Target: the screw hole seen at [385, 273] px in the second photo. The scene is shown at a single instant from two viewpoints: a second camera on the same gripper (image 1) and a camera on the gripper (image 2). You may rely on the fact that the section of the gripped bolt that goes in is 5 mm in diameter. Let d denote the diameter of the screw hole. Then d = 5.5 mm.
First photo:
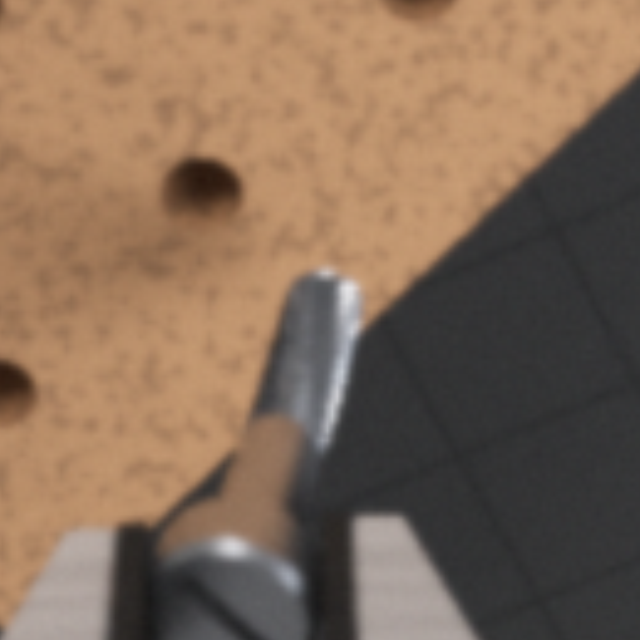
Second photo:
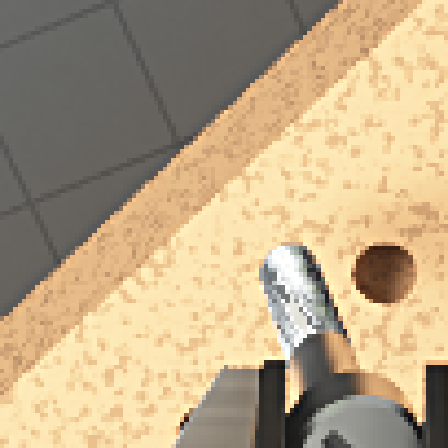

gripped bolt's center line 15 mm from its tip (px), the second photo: x=322, y=362
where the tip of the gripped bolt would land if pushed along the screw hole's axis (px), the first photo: x=322, y=237
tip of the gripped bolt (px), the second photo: x=289, y=271
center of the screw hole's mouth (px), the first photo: x=201, y=193
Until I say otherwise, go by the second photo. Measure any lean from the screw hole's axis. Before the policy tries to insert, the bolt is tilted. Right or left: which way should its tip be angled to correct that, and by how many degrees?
Right, 11 degrees
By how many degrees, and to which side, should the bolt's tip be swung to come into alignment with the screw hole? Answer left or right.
11 degrees, right
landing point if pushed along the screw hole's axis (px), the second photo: x=292, y=231
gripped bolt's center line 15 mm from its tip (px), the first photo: x=279, y=451
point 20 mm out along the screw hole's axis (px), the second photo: x=386, y=397
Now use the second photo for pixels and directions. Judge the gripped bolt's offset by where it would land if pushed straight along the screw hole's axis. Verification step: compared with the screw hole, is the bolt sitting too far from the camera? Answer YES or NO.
NO
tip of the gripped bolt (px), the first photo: x=325, y=300
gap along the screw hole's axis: 0.007 m
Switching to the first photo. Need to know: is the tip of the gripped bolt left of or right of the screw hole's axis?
right
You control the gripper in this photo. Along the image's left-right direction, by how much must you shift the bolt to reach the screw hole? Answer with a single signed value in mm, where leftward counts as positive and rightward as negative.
+8 mm
